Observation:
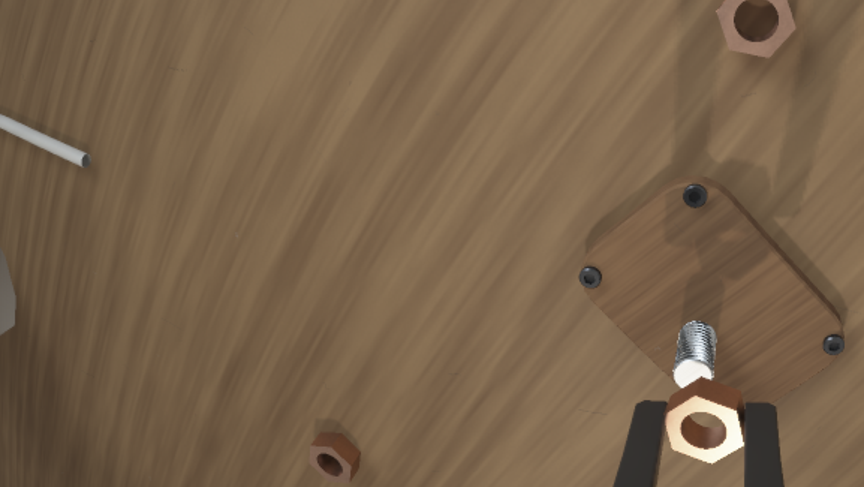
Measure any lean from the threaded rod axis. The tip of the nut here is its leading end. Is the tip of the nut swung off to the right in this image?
Yes.

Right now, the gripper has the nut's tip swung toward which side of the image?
Right

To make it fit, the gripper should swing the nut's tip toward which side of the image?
Left

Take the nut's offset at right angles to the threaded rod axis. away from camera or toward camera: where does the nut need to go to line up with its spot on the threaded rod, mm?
away from camera, 0.7 mm

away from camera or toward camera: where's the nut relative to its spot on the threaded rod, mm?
toward camera, 0.7 mm

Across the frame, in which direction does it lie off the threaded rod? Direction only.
right
